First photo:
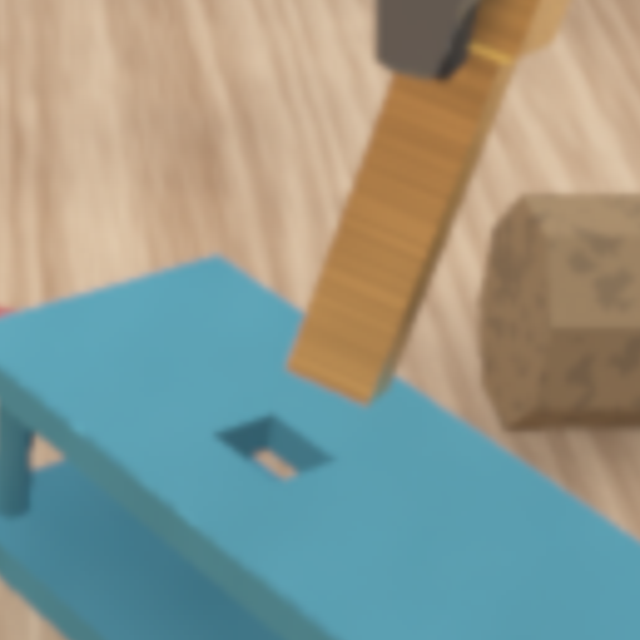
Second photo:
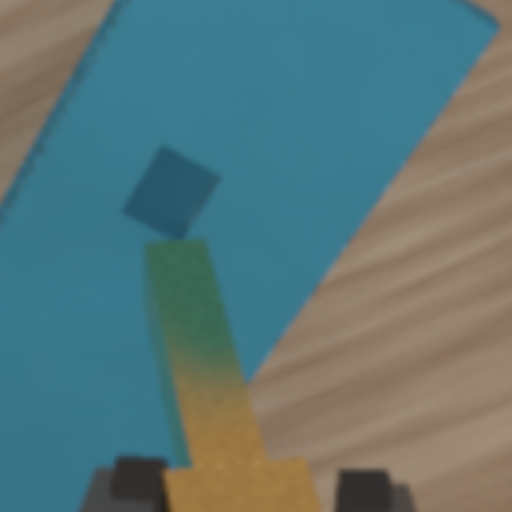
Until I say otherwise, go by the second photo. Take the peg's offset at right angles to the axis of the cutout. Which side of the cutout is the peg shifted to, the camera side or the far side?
The far side, 5.2 mm.
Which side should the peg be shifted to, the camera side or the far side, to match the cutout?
The camera side, 5.2 mm.
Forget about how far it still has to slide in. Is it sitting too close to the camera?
No
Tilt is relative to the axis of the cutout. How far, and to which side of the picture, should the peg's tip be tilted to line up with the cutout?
14° to the right
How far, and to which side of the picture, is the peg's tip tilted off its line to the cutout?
14° to the left
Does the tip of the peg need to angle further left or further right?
Further right
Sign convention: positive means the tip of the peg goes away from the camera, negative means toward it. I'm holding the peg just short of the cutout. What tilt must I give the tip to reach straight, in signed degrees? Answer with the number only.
6
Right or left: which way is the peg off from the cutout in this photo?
It's off to the right.
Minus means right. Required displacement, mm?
1.9 mm
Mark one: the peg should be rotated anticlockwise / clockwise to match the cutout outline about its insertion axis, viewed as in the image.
clockwise
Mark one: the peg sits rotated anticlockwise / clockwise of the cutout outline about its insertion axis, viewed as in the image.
anticlockwise
